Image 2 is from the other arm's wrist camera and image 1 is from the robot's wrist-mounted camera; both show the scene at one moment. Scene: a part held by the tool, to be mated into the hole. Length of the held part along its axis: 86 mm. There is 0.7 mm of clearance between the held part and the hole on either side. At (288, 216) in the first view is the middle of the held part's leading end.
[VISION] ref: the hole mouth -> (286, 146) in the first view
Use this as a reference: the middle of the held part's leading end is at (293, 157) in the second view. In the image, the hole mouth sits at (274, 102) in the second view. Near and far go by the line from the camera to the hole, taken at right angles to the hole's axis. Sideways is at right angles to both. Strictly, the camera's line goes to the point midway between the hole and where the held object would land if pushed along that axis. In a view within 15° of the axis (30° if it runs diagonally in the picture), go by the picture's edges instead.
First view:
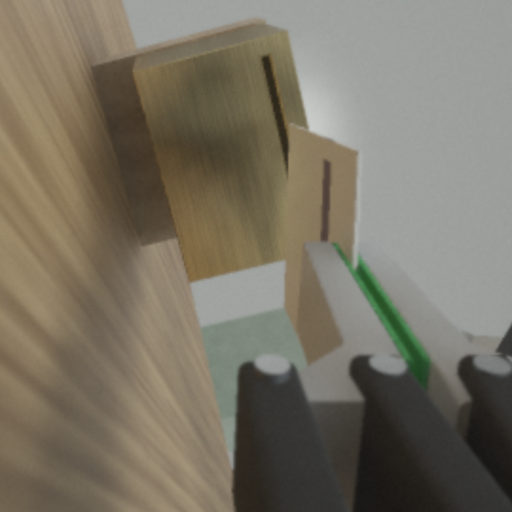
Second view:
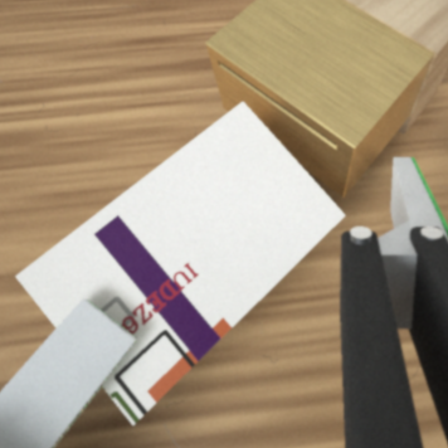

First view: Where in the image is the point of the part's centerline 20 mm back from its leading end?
(298, 229)

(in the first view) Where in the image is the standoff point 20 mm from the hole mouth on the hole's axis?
(298, 161)

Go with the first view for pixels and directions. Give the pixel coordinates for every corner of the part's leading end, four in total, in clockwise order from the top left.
(289, 128), (292, 128), (287, 301), (283, 301)

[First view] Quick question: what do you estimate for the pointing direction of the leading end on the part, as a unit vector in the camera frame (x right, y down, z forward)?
[0.07, -0.12, 0.99]

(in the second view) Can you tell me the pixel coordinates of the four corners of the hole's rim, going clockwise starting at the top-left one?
(219, 61), (335, 144), (334, 147), (220, 65)

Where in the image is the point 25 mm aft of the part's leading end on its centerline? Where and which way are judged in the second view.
(238, 205)

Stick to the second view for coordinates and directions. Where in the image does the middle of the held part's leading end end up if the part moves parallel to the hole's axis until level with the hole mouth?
(312, 136)

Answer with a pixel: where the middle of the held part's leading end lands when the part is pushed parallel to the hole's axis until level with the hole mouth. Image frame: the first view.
(282, 205)

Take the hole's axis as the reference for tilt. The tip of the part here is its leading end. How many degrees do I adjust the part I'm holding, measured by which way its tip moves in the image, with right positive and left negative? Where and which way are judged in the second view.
-6°

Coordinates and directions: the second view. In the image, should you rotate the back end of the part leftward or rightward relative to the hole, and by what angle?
Rightward, 6°

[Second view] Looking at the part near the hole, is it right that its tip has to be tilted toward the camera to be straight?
No

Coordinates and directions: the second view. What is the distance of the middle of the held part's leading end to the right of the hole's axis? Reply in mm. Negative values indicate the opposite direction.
18.4

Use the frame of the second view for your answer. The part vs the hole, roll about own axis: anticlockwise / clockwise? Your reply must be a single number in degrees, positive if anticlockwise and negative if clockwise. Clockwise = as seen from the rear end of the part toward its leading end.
-15

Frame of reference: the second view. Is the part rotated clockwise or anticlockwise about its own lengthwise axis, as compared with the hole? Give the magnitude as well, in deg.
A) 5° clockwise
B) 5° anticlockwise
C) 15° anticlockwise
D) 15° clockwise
D

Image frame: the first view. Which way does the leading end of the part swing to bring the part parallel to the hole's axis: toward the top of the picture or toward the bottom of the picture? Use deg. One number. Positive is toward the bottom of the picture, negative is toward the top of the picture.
-7

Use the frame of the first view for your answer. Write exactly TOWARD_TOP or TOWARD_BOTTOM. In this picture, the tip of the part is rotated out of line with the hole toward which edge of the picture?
TOWARD_BOTTOM
